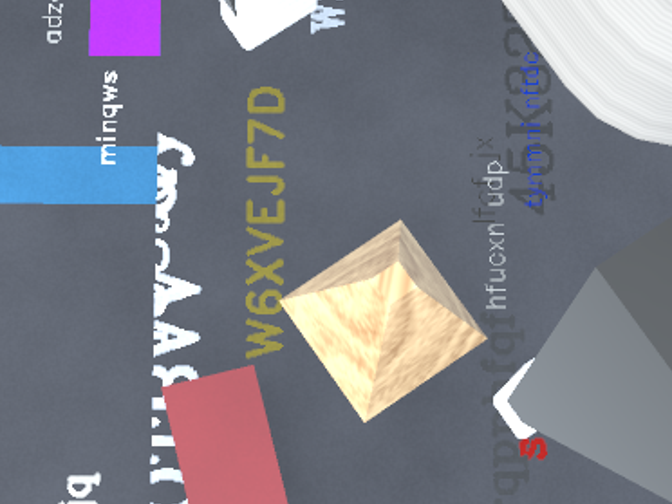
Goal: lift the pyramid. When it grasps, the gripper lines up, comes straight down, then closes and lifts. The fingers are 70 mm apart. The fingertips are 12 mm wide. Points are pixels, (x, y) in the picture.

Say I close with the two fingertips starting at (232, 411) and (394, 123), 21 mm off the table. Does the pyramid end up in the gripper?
No.
